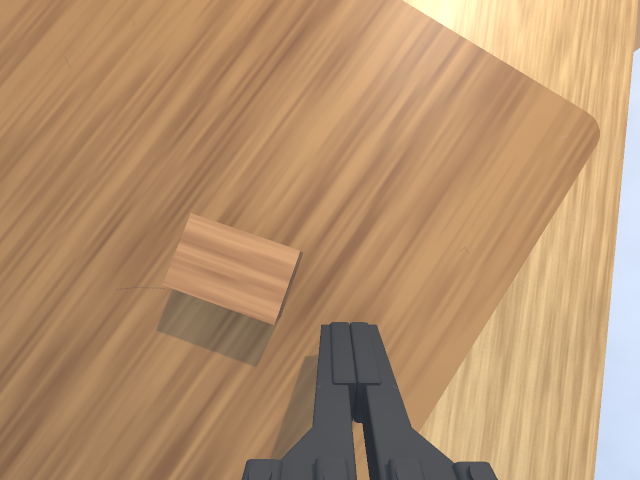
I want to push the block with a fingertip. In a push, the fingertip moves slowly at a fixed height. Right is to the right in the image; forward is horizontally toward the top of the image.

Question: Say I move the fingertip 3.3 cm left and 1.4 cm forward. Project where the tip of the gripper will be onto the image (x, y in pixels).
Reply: (262, 304)

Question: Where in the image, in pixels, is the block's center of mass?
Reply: (238, 267)

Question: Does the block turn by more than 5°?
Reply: Yes

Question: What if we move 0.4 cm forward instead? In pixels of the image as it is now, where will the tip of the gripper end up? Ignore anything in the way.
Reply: (348, 329)

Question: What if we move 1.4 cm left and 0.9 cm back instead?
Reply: (312, 365)

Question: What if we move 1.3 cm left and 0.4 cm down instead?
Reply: (315, 338)
